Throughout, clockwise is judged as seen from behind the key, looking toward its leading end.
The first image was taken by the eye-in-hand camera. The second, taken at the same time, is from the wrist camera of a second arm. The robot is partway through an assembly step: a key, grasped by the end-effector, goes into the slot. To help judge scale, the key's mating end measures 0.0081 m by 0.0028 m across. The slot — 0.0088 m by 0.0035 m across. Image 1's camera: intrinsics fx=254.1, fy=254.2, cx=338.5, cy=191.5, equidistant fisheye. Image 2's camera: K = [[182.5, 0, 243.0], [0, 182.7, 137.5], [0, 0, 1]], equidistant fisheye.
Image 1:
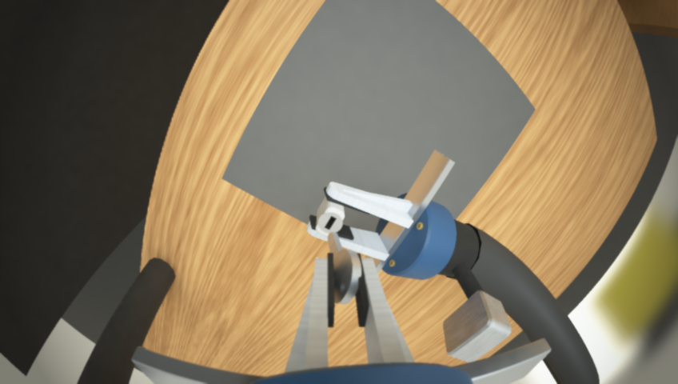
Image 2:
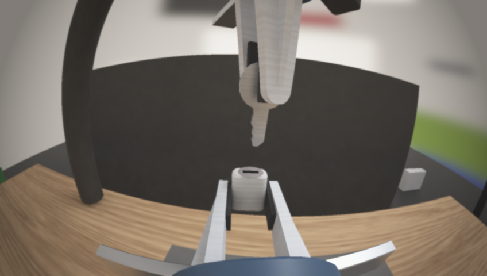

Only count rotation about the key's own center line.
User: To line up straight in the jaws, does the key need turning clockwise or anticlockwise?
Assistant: anticlockwise

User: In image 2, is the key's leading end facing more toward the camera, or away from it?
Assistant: away
